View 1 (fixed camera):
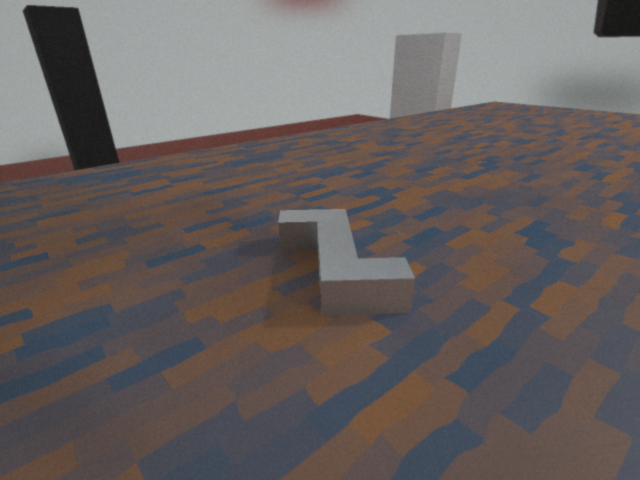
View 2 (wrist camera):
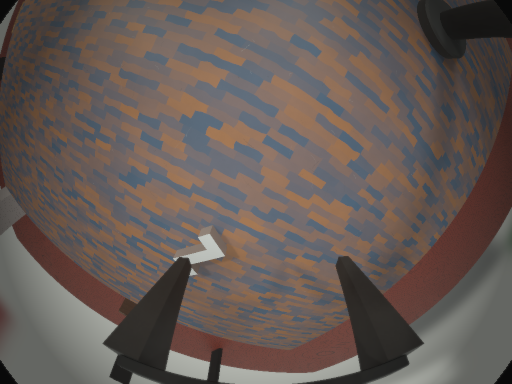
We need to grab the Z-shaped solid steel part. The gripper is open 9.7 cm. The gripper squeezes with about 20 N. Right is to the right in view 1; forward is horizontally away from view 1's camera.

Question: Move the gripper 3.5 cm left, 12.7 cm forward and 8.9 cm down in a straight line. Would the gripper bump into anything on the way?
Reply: Yes
